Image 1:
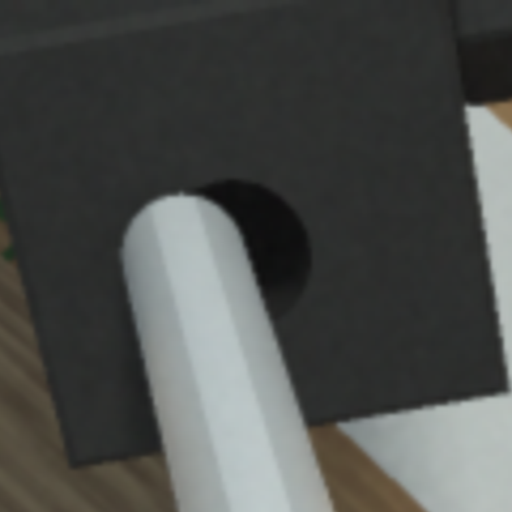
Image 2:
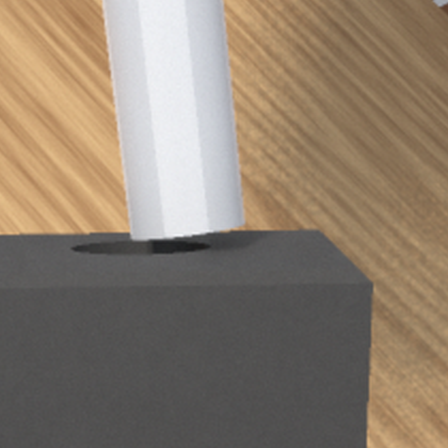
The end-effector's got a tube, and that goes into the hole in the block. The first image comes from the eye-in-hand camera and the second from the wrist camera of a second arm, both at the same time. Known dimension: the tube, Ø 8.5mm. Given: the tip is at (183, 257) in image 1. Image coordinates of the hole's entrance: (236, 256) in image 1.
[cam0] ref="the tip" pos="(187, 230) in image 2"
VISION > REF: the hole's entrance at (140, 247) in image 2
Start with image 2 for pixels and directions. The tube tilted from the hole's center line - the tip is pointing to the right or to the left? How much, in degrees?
Right, 6°
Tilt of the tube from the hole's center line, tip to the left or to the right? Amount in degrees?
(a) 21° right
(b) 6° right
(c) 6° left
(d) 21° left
b
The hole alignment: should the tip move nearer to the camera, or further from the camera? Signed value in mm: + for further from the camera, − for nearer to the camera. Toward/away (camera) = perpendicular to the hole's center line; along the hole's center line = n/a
1.0
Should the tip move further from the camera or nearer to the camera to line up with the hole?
Further
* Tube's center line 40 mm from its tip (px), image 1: (242, 466)
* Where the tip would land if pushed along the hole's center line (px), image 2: (188, 247)
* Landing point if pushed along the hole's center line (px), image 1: (183, 251)
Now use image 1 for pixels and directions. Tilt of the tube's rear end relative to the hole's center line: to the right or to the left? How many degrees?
Right, 6°
